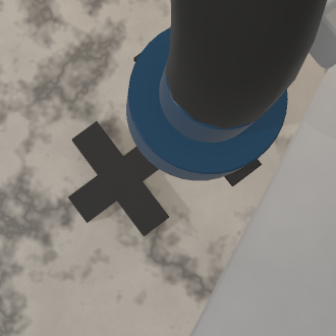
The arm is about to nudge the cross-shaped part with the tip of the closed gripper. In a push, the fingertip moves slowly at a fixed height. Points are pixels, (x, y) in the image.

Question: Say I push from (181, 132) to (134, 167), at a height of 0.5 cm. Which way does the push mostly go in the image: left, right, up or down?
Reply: left

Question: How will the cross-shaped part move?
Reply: It slides along with almost no turn.
